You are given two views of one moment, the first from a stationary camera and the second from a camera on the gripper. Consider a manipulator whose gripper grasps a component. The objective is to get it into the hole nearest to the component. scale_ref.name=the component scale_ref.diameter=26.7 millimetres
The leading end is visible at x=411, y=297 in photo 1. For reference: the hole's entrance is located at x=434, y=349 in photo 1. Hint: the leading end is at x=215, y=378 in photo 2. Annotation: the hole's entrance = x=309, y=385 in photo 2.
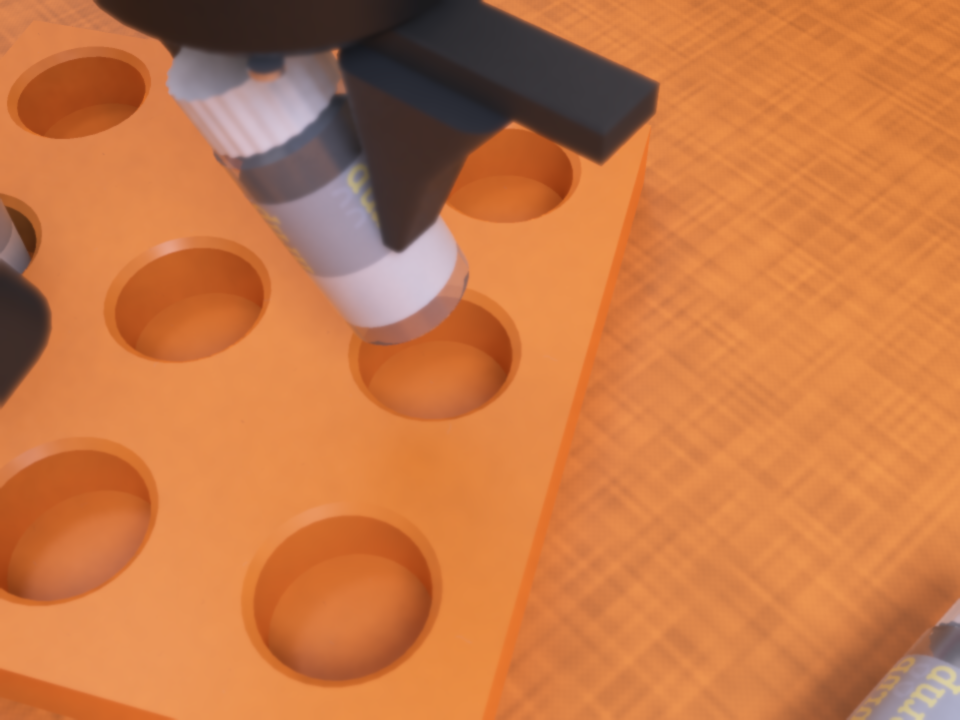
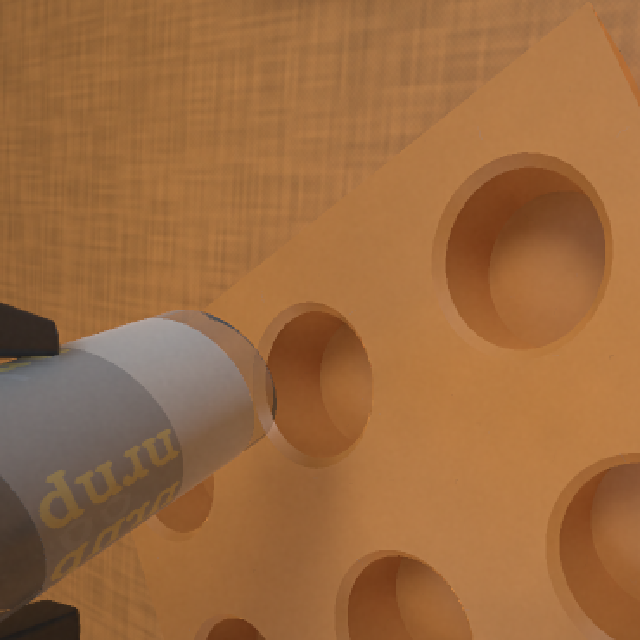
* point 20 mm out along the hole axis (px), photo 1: x=429, y=290
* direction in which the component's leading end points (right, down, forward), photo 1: [0.40, 0.59, 0.70]
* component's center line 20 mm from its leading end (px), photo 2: x=113, y=429
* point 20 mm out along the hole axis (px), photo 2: x=226, y=391
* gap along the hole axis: 27.4 mm
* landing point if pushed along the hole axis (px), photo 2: x=334, y=373
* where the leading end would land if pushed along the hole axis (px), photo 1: x=420, y=378

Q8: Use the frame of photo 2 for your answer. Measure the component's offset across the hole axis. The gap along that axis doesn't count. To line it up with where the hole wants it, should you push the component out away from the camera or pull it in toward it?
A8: Push out

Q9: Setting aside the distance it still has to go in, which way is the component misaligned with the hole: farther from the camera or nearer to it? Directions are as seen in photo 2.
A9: Nearer

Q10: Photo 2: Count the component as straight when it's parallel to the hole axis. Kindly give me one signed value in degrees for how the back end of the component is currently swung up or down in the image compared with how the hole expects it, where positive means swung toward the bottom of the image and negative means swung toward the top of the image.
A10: +20°

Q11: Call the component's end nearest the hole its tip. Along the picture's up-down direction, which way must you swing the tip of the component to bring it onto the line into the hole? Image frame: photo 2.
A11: Downward

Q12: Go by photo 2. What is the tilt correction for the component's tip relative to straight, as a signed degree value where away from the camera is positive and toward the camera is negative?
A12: -12°

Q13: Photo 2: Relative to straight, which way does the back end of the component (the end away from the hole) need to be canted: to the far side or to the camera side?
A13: Far side
